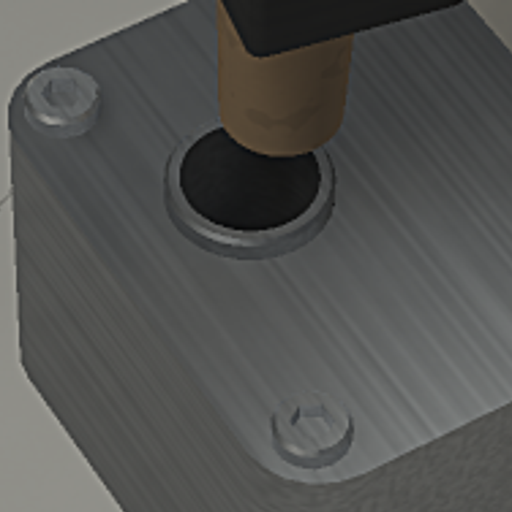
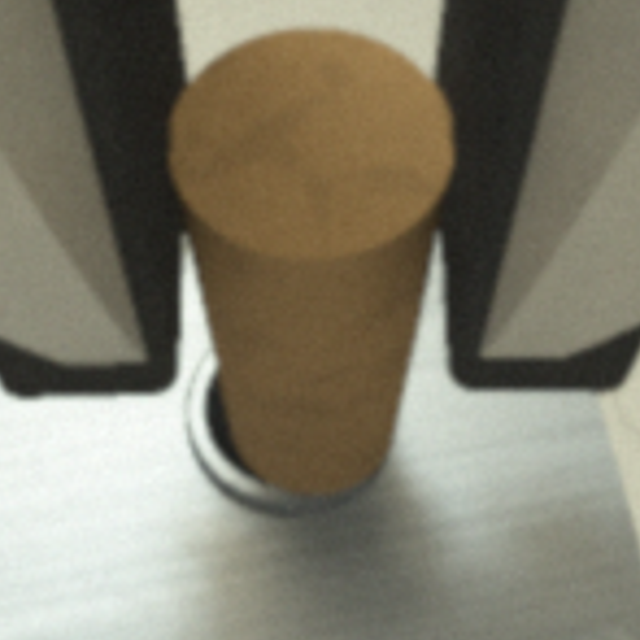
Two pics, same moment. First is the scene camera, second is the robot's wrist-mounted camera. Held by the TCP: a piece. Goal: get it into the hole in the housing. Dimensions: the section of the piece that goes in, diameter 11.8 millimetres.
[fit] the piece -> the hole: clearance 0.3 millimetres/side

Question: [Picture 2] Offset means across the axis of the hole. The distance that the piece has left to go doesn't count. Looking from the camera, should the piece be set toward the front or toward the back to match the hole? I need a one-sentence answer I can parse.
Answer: It should be set toward the back.
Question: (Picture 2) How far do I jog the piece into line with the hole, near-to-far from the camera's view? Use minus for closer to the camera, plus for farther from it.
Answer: +3.4 mm
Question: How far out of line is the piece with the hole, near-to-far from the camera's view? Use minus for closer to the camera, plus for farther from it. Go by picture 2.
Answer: -3.4 mm
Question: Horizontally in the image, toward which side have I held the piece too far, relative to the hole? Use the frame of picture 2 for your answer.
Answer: The right.
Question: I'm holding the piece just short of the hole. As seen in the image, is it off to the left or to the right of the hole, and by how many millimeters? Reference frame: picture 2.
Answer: To the right, 1.6 mm
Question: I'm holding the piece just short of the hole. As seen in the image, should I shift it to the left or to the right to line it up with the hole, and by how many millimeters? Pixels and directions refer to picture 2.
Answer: To the left, 1.6 mm
